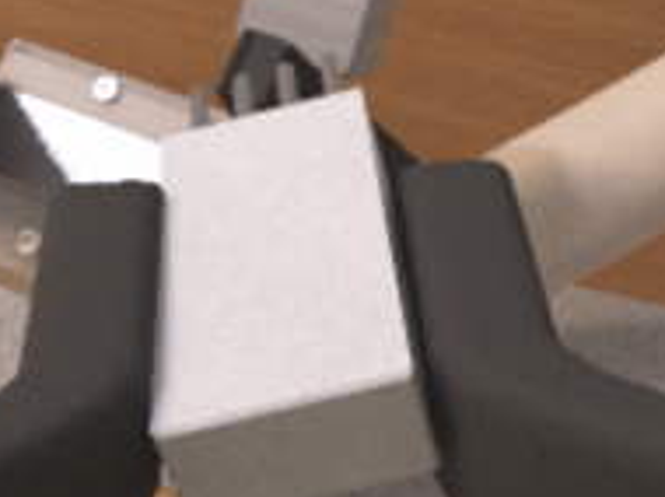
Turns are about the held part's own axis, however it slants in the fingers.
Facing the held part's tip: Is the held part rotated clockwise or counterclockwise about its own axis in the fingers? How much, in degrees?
Clockwise, 12°
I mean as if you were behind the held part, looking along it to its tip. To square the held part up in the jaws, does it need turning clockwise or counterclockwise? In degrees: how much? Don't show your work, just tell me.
Clockwise, 12°
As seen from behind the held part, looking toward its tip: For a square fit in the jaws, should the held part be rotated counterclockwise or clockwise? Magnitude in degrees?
Clockwise, 12°
